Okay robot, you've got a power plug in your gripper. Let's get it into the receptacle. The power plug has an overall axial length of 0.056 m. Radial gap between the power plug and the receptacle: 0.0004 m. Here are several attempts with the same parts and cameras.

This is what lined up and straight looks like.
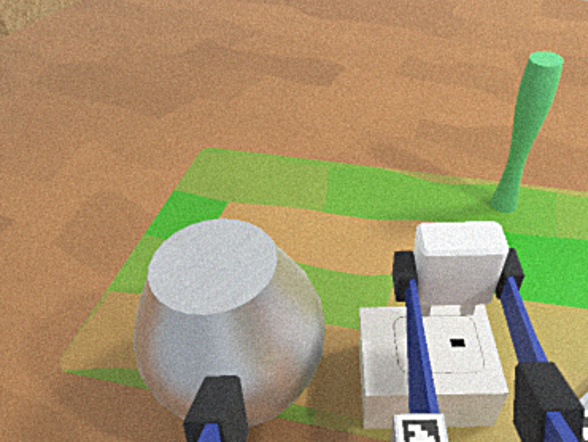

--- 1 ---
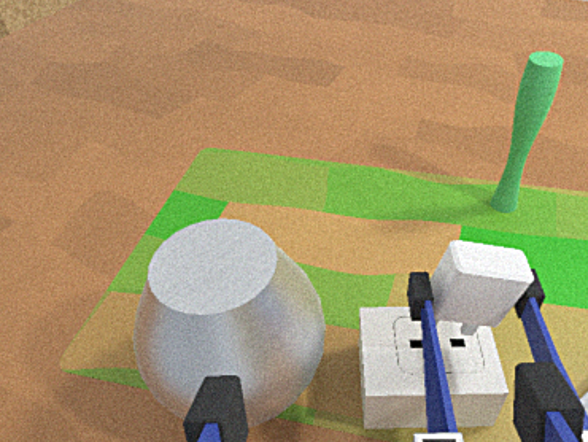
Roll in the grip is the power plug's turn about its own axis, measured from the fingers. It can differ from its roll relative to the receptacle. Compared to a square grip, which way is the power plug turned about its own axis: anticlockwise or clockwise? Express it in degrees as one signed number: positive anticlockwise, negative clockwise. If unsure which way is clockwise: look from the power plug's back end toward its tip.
0
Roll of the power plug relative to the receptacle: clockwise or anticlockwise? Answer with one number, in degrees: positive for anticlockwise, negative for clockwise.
0
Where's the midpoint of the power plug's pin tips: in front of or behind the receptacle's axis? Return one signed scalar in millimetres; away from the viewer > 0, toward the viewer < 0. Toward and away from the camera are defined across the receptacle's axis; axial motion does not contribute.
-0.7
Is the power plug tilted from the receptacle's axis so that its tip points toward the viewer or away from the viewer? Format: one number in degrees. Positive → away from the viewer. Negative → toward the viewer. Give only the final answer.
-6
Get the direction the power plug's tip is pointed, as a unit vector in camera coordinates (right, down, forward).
[-0.21, 0.69, 0.69]

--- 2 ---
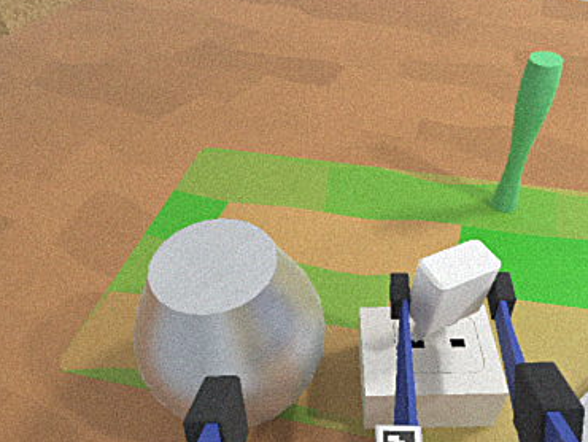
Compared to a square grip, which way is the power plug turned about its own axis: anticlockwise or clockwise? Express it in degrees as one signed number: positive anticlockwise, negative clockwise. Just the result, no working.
31
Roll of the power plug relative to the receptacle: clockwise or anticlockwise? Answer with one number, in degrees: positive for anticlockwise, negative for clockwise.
27
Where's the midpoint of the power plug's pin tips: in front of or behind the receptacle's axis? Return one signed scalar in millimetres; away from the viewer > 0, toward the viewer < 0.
3.4
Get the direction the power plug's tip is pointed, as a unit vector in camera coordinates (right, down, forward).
[-0.07, 0.69, 0.72]

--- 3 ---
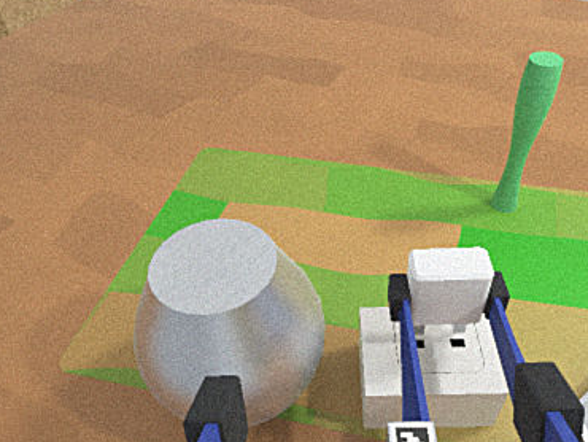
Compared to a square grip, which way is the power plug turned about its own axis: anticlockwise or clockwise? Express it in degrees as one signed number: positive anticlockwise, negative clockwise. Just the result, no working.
0
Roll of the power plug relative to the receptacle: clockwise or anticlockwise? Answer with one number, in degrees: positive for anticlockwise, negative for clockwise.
0
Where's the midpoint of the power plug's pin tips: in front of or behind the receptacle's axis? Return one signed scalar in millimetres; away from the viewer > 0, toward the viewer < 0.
3.6
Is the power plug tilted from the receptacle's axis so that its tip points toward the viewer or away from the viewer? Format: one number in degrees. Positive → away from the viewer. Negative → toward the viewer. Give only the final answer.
-1
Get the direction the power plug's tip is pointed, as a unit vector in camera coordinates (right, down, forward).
[0.05, 0.71, 0.71]

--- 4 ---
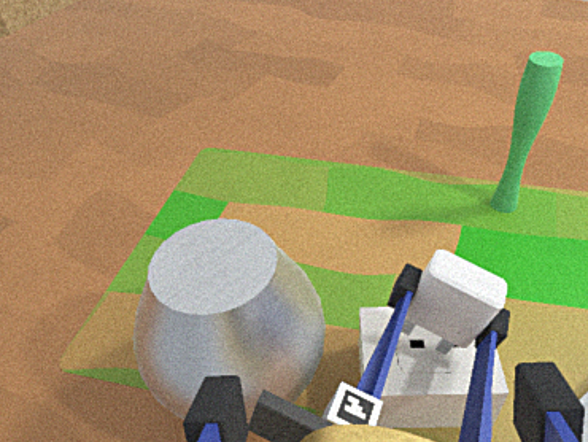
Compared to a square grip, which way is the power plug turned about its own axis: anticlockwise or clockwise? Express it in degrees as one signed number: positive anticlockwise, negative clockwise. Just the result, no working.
-2
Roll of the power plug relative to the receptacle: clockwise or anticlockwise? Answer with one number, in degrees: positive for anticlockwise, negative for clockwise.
-24
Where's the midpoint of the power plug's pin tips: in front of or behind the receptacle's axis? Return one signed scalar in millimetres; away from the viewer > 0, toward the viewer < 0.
-3.3
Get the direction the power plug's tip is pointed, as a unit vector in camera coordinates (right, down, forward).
[-0.26, 0.67, 0.70]

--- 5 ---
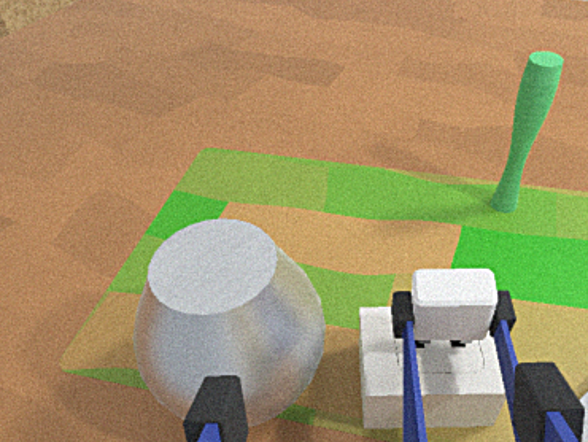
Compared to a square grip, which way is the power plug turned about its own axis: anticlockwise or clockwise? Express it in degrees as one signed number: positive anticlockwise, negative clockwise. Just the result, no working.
-3
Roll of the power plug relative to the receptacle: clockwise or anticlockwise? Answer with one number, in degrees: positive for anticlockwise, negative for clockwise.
-4
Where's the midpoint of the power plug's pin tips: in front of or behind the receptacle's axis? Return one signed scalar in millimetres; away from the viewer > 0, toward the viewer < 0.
2.2
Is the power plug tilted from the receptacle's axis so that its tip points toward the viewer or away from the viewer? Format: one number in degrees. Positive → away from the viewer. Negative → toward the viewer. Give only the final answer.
8
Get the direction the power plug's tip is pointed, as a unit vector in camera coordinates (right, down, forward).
[0.11, 0.61, 0.79]

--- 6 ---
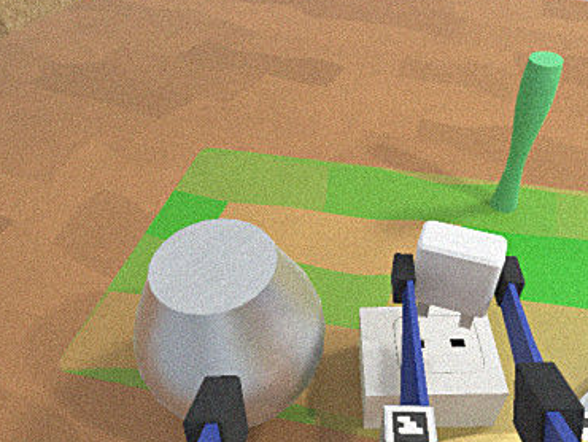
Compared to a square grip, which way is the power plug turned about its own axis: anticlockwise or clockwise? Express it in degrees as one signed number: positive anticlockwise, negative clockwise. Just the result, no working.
-18
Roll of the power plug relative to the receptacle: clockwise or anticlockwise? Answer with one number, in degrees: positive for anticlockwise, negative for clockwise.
-20
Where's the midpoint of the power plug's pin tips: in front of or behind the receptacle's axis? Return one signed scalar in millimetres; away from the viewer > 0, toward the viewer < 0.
-0.3
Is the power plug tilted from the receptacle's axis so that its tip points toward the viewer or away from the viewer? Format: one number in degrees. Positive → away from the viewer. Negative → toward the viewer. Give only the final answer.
-3
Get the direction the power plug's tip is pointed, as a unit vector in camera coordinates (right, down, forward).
[0.00, 0.73, 0.68]

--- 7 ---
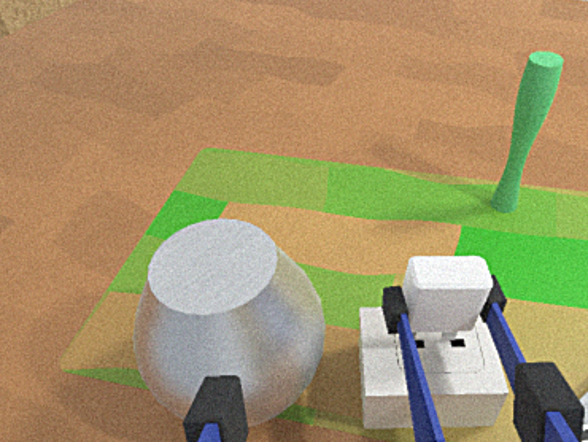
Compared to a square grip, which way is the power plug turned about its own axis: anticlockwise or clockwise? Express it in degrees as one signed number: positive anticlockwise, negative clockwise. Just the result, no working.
-4
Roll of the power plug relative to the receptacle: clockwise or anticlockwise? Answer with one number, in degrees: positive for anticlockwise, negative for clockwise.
2
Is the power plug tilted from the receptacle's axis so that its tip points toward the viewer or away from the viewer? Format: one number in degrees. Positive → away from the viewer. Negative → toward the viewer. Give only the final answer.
-2
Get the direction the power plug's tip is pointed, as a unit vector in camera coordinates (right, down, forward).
[-0.05, 0.70, 0.71]
